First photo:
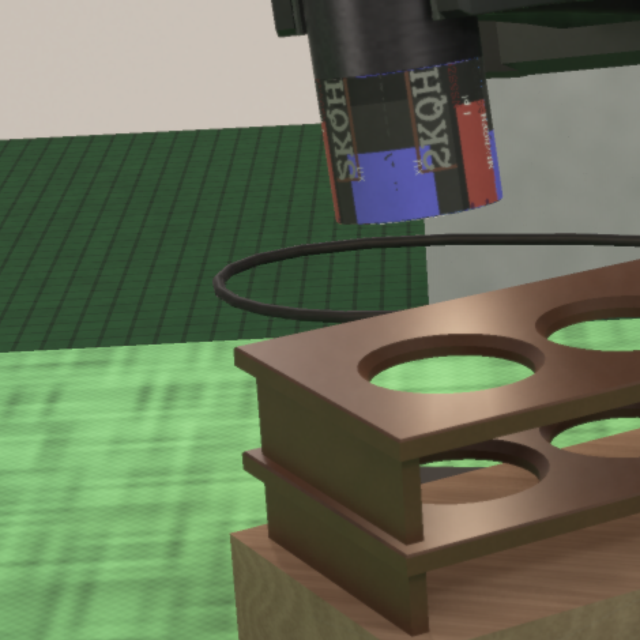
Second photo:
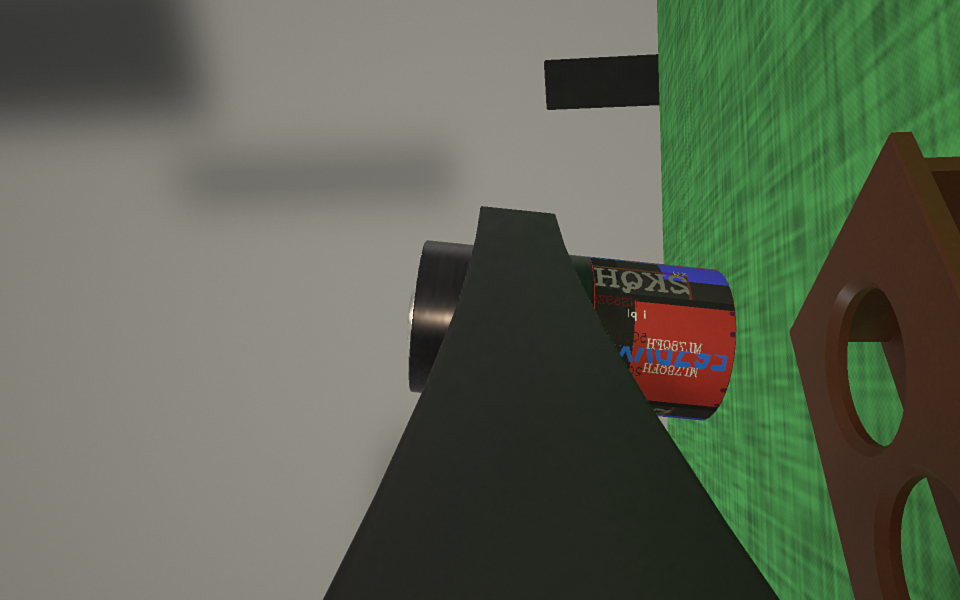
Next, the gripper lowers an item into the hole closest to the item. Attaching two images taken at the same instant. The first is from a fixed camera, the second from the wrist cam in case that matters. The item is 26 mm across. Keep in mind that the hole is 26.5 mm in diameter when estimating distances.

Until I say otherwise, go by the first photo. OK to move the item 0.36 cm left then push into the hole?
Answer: Not yet. That move goes the wrong way. Tilt the item's tail end 5° right and 9° closer to the camera, pivoting on its tip. Shift the item 0.36 cm right. Then push it straight in.
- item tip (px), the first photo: (419, 210)
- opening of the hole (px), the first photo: (451, 362)
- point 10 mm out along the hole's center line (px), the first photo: (448, 301)
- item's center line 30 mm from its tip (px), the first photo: (391, 16)
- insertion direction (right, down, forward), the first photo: [0.04, 0.95, 0.32]
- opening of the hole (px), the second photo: (860, 366)
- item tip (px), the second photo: (706, 344)
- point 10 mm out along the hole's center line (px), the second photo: (797, 365)
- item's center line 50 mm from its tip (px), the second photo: (417, 315)
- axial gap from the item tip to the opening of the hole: 2.48 cm
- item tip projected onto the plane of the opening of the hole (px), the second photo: (859, 344)
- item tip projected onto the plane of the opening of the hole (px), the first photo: (428, 363)
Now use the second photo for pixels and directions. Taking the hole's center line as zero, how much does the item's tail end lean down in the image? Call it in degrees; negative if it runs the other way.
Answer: -5
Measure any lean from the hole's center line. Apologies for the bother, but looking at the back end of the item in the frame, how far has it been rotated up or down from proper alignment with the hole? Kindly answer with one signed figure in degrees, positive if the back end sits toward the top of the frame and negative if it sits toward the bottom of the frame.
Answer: +5°
